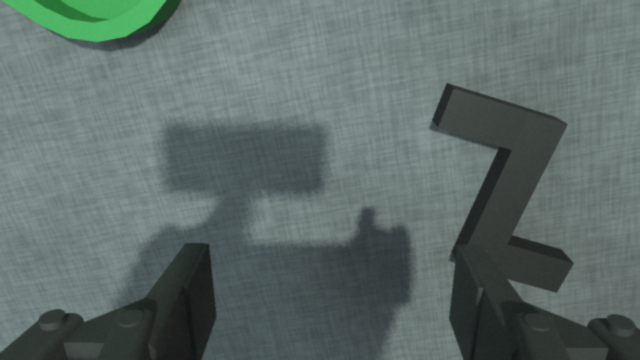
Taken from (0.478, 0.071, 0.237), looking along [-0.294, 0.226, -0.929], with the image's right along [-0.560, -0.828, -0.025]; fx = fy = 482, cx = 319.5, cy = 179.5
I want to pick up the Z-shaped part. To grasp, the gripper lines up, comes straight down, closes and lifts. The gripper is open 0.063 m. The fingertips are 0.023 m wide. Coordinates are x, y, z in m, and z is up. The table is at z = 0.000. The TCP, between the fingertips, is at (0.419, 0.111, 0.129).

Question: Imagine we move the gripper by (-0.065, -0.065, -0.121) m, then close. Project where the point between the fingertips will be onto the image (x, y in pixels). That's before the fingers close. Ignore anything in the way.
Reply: (510, 178)

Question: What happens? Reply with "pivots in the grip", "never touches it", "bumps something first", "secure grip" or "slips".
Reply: secure grip
